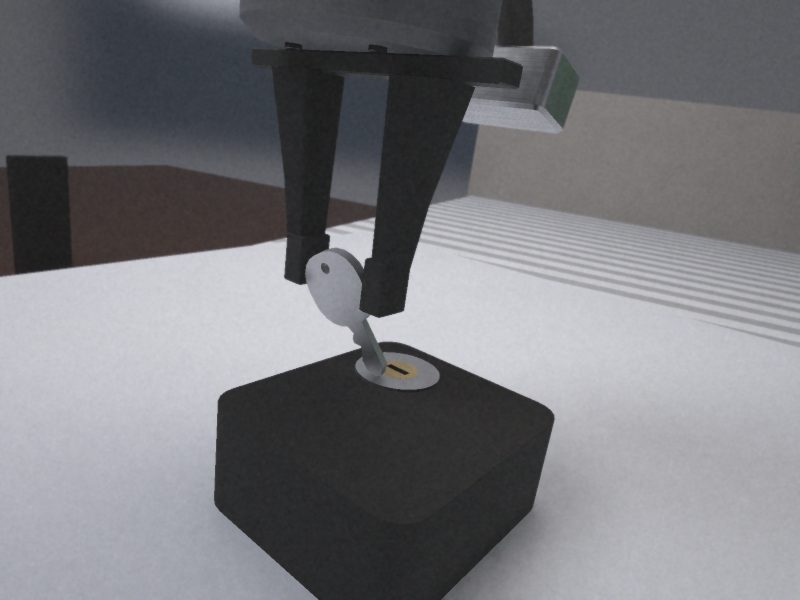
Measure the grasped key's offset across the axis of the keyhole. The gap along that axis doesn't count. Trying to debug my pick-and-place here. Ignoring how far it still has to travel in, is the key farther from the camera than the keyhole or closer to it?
Closer

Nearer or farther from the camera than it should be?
nearer

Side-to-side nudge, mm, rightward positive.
6 mm

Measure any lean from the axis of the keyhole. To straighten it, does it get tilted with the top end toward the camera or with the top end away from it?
Top toward

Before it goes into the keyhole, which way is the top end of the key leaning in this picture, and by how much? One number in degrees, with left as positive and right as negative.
32°
